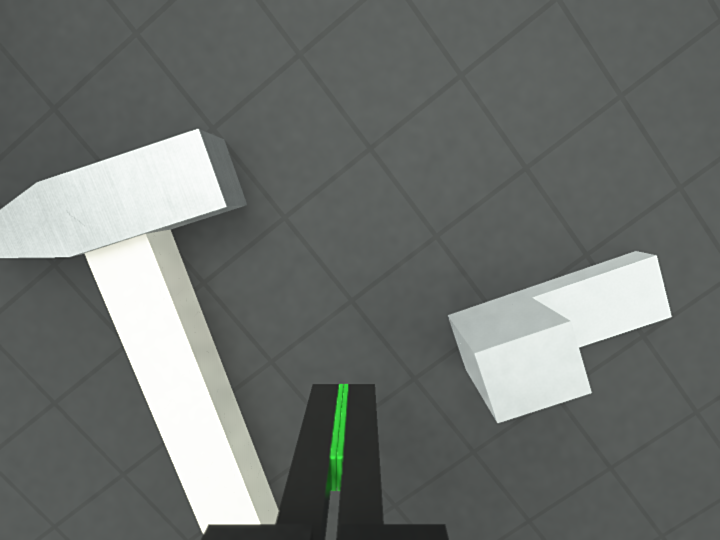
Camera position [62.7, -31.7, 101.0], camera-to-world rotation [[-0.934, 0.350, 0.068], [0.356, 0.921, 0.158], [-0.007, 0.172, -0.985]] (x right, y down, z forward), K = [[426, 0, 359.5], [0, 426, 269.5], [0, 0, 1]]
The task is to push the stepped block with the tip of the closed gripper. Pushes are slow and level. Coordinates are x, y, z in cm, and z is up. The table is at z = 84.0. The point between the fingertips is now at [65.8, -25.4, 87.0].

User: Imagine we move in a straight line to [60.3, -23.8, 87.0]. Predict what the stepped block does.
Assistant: It slides, and turns counterclockwise by about 10° (seen from above).

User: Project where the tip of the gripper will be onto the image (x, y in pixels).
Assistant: [507, 386]

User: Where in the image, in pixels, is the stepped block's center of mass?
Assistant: [537, 334]

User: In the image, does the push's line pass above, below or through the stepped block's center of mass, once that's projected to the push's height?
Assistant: Below it

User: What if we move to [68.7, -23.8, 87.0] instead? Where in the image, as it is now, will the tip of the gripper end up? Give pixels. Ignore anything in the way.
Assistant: [286, 463]
